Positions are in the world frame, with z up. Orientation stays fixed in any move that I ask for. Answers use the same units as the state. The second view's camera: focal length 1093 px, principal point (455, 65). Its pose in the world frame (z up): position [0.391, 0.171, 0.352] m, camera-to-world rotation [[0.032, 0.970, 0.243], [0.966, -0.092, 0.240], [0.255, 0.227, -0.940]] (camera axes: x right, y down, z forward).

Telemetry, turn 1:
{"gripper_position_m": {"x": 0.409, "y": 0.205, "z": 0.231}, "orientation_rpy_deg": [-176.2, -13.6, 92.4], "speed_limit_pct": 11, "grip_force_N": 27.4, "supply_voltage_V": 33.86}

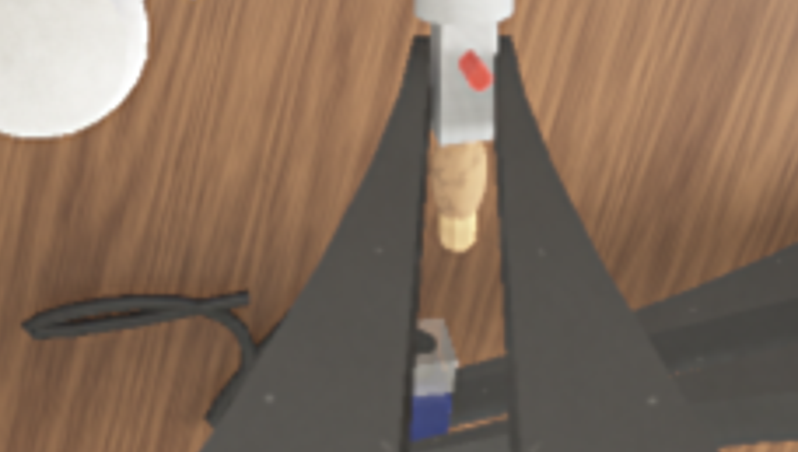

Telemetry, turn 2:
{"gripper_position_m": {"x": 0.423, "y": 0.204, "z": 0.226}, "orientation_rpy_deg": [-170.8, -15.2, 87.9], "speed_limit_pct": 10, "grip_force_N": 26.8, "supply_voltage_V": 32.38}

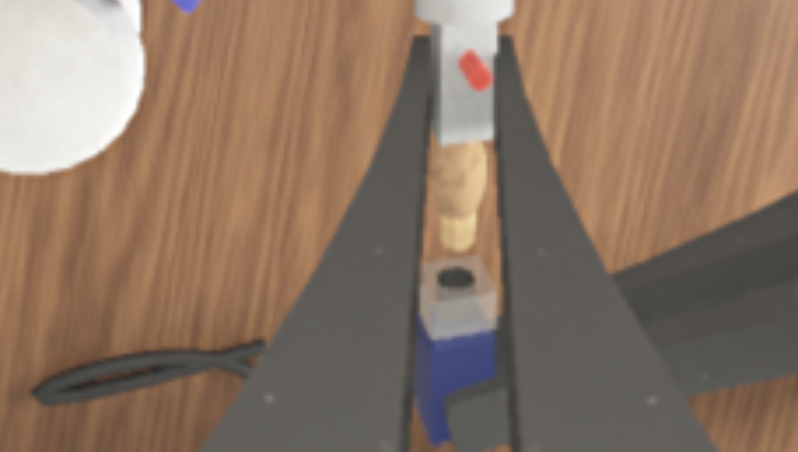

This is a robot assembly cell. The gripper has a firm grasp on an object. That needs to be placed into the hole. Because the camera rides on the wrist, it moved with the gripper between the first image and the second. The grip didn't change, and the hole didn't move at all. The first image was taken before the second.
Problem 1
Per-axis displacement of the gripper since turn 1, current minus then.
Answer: {"x": 0.014, "y": -0.001, "z": -0.005}
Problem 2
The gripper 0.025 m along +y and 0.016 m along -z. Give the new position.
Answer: {"x": 0.423, "y": 0.229, "z": 0.210}
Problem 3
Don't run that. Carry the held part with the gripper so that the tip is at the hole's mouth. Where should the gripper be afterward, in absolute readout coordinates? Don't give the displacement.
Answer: {"x": 0.428, "y": 0.204, "z": 0.225}
